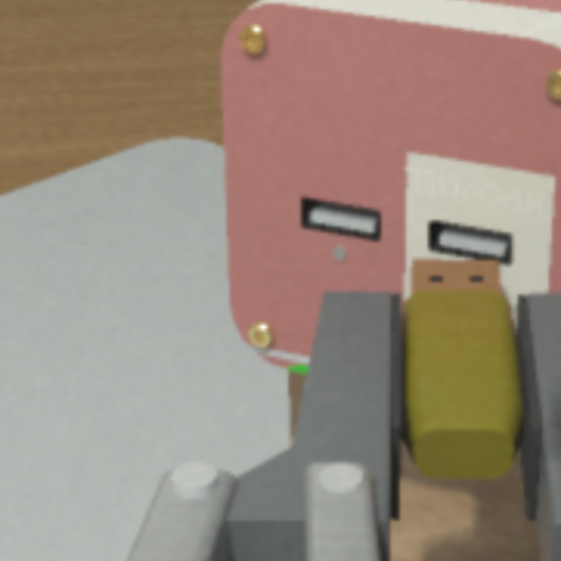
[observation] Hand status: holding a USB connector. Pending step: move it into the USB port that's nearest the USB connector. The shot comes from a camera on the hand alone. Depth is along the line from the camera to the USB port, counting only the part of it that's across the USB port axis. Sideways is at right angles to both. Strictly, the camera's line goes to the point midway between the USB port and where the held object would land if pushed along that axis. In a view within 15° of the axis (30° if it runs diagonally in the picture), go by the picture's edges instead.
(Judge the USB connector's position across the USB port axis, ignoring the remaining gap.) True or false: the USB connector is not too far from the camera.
False
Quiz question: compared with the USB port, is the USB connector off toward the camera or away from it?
Away from it
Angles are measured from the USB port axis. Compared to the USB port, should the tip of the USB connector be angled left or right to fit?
Right.
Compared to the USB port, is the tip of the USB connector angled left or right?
Left.
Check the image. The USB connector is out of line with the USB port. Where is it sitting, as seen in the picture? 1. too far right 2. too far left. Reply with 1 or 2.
1
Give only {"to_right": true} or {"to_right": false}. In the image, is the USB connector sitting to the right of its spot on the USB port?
{"to_right": true}
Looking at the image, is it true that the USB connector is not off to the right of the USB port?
No
